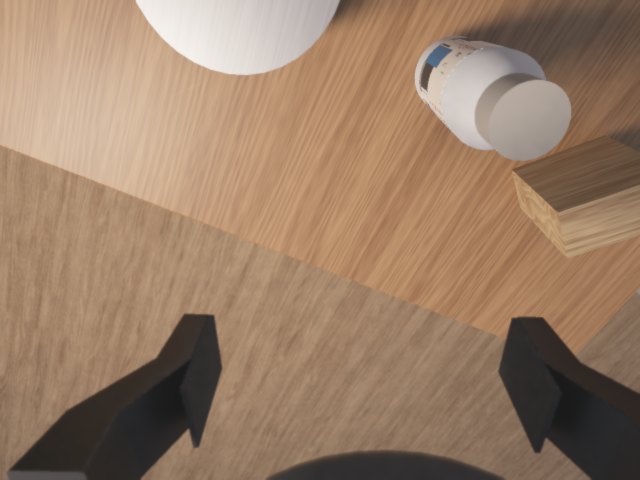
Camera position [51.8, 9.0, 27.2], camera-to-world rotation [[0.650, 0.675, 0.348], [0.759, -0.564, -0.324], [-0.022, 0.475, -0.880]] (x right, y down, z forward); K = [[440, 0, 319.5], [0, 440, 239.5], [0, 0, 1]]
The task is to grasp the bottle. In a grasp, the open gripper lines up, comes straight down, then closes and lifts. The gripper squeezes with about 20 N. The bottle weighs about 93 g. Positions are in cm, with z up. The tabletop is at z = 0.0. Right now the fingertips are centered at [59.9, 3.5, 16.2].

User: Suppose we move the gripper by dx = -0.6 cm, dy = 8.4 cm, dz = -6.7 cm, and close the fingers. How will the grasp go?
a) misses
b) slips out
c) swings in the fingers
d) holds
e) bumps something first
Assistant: d
